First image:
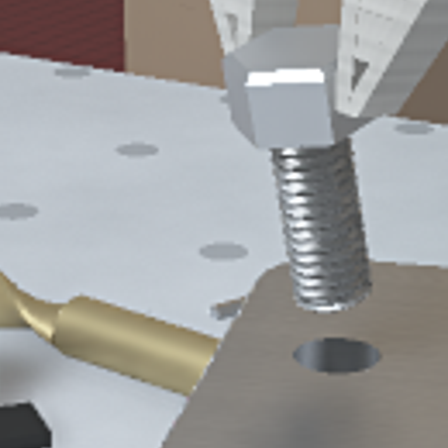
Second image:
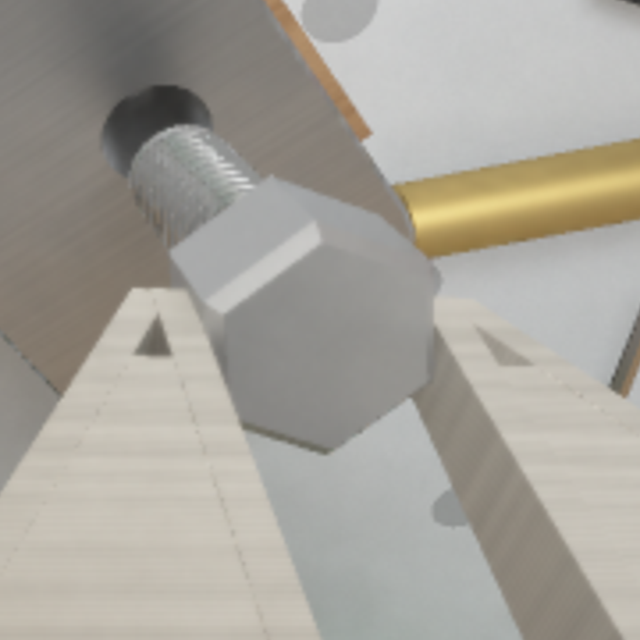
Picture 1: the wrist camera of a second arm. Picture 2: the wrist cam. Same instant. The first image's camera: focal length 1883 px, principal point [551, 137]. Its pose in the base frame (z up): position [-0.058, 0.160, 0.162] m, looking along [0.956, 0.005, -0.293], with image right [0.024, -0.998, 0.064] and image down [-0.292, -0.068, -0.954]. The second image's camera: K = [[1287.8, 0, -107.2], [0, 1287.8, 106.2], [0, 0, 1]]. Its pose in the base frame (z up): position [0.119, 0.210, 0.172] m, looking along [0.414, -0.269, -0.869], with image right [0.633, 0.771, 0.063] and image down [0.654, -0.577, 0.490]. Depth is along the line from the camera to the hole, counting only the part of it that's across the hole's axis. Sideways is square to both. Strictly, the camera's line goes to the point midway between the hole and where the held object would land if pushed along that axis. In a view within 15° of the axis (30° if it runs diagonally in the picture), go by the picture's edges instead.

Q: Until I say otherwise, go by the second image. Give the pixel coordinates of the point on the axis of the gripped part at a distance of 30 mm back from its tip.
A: [283, 296]
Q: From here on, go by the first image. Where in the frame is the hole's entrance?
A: [337, 355]
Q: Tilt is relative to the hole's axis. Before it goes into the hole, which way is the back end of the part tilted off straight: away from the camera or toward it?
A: The back end is tilted 7° toward the camera.
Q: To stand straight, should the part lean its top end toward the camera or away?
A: away
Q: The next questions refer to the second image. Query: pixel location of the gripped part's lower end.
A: [181, 174]
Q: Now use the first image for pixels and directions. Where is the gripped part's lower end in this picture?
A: [334, 293]
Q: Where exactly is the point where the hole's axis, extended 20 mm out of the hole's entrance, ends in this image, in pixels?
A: [341, 230]
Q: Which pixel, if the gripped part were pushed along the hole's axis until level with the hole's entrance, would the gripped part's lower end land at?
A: [331, 357]
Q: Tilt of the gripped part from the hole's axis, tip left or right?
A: right
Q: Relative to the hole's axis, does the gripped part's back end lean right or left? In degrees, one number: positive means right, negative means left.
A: -9
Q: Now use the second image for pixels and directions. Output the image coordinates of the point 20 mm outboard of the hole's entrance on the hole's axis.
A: [203, 233]
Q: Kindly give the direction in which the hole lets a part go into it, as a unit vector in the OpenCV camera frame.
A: [-0.06, -0.49, 0.87]
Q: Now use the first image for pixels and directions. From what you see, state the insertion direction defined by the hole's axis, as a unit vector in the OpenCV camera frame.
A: [-0.06, 0.95, 0.29]
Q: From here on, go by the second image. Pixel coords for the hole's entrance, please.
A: [156, 134]
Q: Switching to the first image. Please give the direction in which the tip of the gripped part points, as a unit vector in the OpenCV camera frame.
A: [0.09, 0.90, 0.42]
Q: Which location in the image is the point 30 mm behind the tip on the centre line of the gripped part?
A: [305, 109]
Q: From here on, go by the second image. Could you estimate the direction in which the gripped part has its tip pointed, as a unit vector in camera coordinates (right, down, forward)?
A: [-0.08, -0.30, 0.95]
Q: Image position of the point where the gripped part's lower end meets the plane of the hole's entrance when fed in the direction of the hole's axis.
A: [158, 126]
